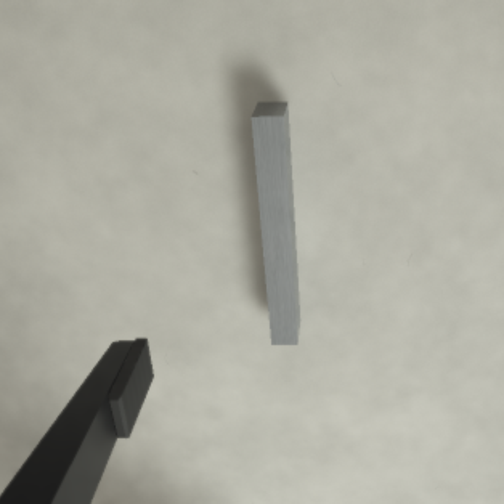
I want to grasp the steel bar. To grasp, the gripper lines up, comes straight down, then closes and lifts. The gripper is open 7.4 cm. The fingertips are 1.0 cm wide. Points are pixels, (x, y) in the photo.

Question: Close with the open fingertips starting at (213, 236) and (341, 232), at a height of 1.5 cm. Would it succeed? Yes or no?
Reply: Yes
